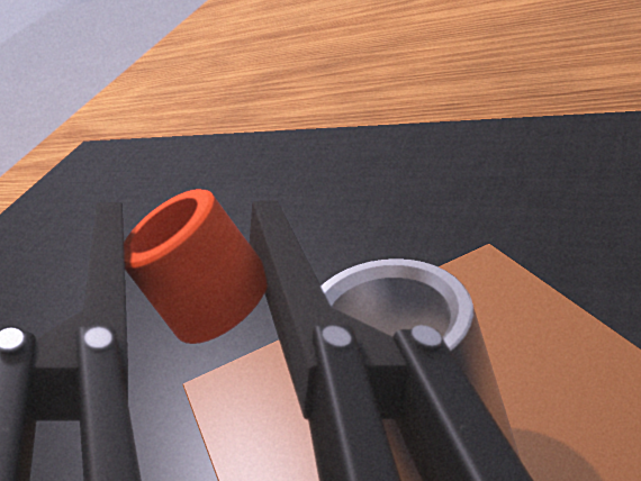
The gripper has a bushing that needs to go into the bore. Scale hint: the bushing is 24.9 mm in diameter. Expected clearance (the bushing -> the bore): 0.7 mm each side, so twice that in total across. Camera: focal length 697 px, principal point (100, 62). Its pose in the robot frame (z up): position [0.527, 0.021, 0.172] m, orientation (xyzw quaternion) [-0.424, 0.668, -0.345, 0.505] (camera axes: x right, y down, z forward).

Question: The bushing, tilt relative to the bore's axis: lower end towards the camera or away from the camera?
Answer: Towards
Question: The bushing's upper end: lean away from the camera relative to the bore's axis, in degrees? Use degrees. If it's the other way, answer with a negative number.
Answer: 6
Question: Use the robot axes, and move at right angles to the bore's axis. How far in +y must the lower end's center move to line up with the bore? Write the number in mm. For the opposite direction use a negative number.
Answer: -31.9
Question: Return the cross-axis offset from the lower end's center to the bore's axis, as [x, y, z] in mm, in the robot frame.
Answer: [-5.5, -31.9, 0.0]
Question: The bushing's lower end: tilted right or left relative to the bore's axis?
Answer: Right
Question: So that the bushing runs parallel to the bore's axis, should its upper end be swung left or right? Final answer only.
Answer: Right
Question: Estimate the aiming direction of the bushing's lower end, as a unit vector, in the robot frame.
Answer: [-0.14, -0.22, -0.96]
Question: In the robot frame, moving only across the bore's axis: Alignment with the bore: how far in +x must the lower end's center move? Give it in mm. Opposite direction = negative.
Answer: -5.5
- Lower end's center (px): (220, 300)
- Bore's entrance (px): (383, 309)
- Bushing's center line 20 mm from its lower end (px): (167, 230)
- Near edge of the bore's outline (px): (406, 350)
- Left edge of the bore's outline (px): (325, 327)
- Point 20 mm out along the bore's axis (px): (357, 234)
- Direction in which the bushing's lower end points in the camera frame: [0.59, 0.80, 0.11]
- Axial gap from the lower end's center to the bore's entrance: 15.2 mm
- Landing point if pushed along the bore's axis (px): (243, 354)
